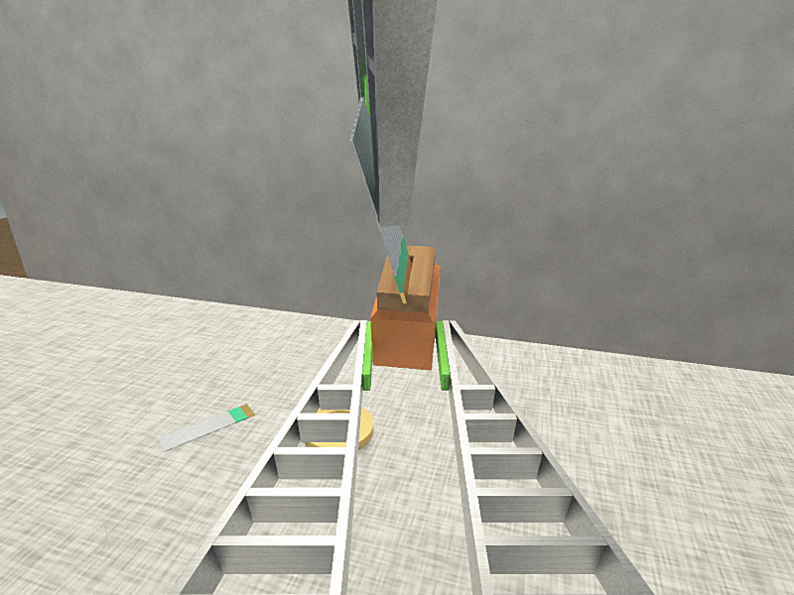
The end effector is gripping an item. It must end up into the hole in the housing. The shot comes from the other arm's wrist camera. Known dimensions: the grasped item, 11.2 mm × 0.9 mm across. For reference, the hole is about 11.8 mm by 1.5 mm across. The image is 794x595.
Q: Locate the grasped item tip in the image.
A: (407, 283)
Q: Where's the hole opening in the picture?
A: (408, 268)
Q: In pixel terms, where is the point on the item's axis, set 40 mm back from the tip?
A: (362, 135)
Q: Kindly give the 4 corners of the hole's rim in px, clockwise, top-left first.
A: (407, 255), (413, 256), (408, 281), (402, 280)
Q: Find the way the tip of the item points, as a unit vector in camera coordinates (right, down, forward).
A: [0.20, 0.57, 0.80]
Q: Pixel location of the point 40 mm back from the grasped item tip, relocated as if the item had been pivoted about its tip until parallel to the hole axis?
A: (408, 98)
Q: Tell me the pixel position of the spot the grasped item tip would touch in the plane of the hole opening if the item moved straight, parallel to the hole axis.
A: (407, 293)
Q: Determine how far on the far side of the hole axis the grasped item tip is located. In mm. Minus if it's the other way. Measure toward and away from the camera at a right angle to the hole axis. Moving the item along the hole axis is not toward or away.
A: -11
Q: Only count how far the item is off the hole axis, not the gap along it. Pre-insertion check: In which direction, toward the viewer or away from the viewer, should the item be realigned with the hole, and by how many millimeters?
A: Away from the viewer, 11 mm
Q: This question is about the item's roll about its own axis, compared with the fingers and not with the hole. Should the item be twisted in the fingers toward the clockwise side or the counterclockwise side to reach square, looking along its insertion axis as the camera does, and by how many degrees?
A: the counterclockwise side, 20 degrees
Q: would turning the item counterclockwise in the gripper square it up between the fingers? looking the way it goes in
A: yes
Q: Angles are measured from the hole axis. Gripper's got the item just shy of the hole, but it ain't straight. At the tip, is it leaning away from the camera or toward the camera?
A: Away
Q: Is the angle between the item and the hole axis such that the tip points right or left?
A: Right
